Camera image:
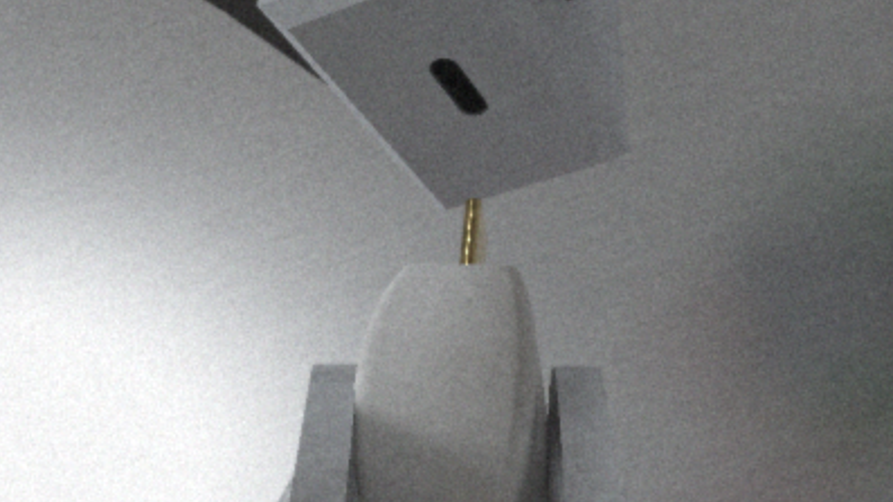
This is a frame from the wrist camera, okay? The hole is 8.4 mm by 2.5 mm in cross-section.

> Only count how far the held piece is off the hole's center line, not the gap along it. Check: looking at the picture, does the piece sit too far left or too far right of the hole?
Too far right
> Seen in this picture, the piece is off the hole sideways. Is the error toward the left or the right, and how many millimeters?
Toward the right, 1.7 mm
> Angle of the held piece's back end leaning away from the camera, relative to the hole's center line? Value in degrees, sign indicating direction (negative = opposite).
2
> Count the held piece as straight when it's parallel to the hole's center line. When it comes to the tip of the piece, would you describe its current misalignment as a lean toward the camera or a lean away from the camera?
Toward
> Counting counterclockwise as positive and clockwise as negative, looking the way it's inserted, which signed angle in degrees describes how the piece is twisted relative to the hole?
-21°
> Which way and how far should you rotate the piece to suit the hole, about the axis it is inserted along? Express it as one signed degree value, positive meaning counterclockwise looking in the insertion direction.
+21°
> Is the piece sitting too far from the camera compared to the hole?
No
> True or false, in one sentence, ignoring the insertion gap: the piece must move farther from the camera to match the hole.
True, it must move farther from the camera.
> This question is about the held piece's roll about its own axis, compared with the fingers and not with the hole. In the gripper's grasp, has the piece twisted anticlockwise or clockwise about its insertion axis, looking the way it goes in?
Anticlockwise
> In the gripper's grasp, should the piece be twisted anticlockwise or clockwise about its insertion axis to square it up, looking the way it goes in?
Clockwise
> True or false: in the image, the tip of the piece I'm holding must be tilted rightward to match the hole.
False
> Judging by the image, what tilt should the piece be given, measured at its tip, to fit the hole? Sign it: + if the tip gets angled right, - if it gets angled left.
-4°
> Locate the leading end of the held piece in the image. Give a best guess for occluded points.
(476, 220)
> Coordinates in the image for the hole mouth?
(458, 87)
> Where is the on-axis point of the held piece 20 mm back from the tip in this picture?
(458, 424)
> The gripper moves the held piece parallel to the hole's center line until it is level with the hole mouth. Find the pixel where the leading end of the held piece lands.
(476, 76)
